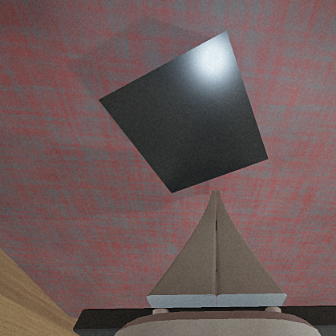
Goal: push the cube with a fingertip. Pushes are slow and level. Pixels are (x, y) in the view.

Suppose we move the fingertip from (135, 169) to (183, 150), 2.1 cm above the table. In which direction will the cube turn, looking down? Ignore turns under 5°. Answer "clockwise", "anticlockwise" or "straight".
anticlockwise
